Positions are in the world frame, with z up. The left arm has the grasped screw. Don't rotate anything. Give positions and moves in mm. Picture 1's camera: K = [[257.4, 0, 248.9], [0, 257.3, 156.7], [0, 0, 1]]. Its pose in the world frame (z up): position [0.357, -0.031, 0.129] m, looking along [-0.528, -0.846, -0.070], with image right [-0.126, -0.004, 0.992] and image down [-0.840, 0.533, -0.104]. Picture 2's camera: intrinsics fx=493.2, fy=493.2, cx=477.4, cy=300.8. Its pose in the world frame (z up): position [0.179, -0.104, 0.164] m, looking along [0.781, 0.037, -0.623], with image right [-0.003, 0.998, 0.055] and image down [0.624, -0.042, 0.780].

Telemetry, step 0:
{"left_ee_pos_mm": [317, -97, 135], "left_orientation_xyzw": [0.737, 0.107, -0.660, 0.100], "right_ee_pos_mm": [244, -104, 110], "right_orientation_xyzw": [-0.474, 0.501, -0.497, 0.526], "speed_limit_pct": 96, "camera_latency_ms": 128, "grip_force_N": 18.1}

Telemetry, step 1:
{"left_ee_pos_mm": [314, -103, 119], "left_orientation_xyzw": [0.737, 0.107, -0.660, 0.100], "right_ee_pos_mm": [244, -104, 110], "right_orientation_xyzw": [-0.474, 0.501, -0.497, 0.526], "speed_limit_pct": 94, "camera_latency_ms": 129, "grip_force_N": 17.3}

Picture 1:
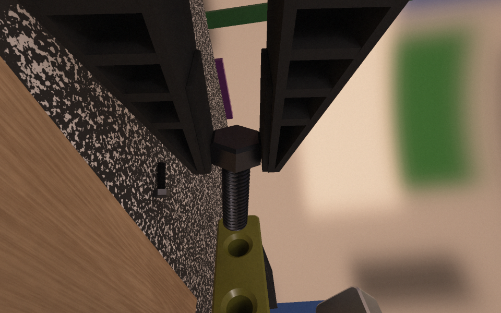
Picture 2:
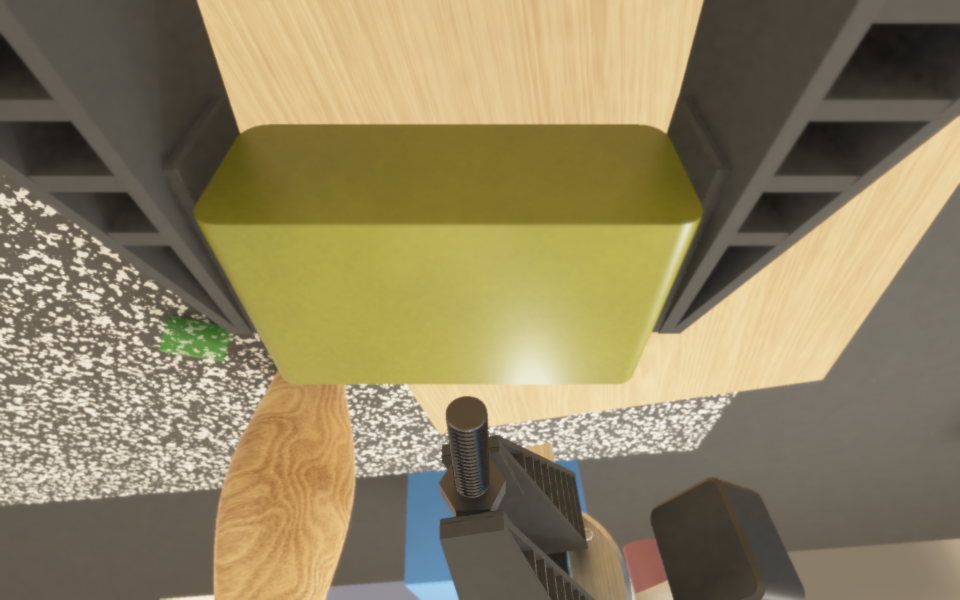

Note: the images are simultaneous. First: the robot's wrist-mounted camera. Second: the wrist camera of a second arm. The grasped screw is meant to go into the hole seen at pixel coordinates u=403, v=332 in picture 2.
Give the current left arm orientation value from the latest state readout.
[0.737, 0.107, -0.660, 0.100]

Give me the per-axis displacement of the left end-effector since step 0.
[-3, -6, -16]

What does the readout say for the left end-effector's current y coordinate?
-103 mm
